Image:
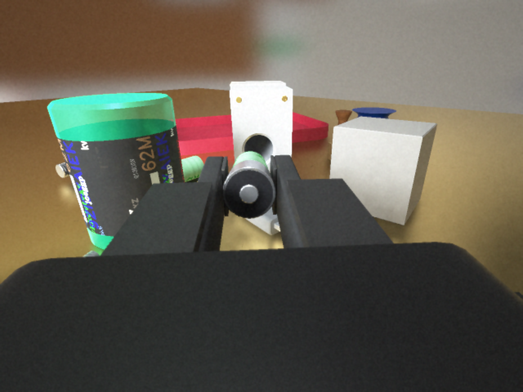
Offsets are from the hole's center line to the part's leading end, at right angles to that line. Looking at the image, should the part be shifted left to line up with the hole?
No
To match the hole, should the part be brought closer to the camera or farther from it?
Farther
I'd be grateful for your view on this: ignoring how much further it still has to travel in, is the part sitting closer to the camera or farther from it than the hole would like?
closer
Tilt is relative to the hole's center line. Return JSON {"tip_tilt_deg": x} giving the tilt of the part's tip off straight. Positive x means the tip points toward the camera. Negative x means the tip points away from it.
{"tip_tilt_deg": -11.5}
